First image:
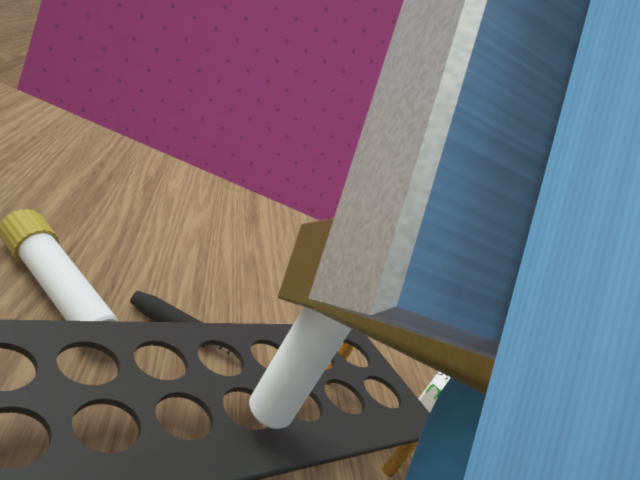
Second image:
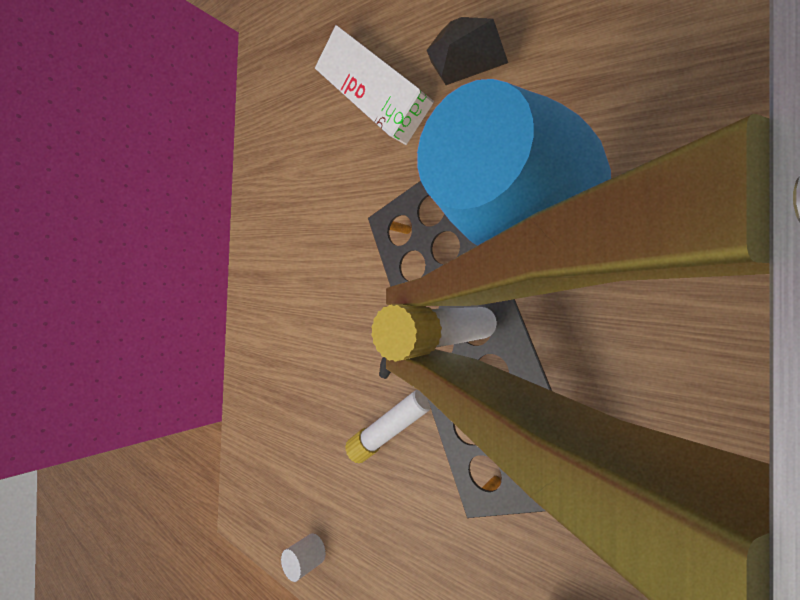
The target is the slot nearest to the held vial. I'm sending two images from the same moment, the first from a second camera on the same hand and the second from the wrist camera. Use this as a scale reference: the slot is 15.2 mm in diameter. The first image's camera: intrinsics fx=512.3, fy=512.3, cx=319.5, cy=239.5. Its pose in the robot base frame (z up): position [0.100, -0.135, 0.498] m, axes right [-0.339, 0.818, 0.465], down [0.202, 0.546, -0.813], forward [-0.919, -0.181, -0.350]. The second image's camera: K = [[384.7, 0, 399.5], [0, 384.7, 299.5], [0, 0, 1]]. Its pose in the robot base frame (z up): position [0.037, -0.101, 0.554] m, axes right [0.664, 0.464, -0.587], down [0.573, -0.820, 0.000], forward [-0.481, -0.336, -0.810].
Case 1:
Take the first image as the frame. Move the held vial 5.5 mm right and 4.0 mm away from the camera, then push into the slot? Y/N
No. That move goes the wrong way. Move the held vial 5.5 mm left and 4.0 mm away from the camera. Then slide it straight in.
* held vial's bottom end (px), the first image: (269, 411)
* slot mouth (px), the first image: (248, 407)
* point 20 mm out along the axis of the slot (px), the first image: (279, 354)
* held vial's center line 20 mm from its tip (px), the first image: (303, 356)
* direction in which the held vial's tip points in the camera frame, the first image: [-0.46, 0.81, 0.35]
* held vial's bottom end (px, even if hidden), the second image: (482, 322)
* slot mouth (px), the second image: (475, 328)
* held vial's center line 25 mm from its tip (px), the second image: (453, 325)
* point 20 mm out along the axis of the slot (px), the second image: (453, 331)
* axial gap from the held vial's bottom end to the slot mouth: 6.0 mm
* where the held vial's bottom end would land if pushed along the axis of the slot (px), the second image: (488, 321)
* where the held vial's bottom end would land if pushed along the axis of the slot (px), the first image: (260, 426)

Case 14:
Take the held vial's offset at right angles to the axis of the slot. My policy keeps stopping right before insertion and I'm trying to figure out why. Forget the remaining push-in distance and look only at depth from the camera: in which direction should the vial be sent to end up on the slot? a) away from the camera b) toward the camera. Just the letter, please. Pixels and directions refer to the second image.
a

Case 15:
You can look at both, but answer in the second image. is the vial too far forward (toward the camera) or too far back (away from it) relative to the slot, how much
too far forward, 6.5 mm
